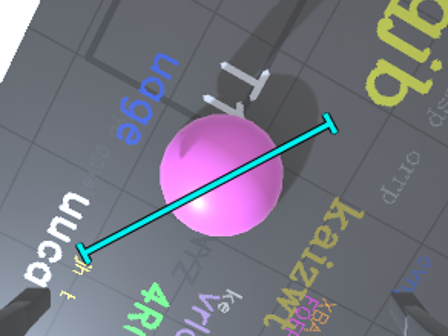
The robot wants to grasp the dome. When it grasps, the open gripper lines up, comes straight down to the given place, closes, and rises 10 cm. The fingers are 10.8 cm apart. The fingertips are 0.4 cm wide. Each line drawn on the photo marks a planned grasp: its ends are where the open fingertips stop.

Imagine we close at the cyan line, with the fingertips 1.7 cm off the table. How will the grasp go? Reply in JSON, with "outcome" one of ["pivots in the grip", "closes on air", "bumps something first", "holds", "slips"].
{"outcome": "slips"}
